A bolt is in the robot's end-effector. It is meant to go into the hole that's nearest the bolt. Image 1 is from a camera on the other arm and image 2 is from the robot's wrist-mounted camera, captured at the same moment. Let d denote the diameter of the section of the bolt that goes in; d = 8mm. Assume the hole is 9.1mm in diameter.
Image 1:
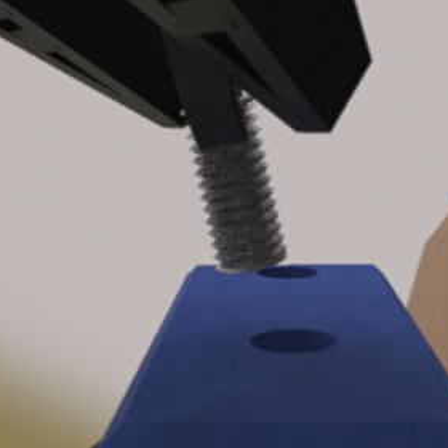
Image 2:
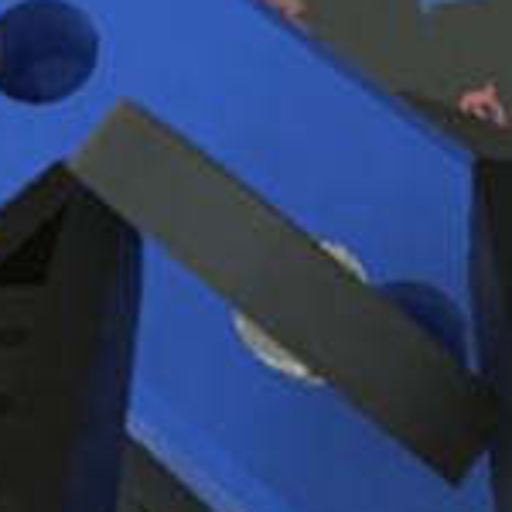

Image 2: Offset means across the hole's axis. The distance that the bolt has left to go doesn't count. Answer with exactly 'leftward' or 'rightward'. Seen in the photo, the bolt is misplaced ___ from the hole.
leftward

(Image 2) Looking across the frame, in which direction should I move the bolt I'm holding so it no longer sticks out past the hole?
To the right.

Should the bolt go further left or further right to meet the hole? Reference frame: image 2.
right

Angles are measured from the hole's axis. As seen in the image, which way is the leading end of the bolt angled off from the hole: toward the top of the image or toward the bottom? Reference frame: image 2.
top

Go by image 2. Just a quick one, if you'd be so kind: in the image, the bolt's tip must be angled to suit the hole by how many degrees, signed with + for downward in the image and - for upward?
+11°

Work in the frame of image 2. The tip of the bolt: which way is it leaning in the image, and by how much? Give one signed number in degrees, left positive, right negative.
-5°
